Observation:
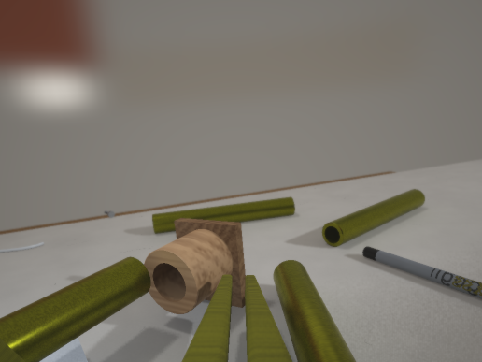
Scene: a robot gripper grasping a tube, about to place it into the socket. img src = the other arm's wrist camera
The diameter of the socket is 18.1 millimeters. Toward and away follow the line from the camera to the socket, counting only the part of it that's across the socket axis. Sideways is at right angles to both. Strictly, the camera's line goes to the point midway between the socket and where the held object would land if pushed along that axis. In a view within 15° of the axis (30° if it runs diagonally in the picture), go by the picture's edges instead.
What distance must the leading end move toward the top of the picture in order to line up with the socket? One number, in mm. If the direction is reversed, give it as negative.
-9.8
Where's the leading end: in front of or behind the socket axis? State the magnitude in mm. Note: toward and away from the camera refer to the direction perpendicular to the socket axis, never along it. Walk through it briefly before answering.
Leading end at (135, 276), socket at (168, 282)
Gap along the axis ≈ 5.2 mm
Pushed straight in, it lands at (144, 271)
Its miss has a component of 15.4 px away from the viewer
Scale that way ≈ 1.53 px/mm
Offset = 15.4 / 1.53 = 10.1 mm
Answer: Behind, 10.1 mm
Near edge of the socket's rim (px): (181, 275)
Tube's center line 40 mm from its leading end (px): (44, 326)
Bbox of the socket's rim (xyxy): [152, 263, 185, 302]
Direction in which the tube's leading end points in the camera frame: [0.48, -0.26, 0.84]
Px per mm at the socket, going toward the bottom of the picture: 2.3
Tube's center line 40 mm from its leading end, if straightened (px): (44, 326)
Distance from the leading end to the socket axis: 14.1 mm
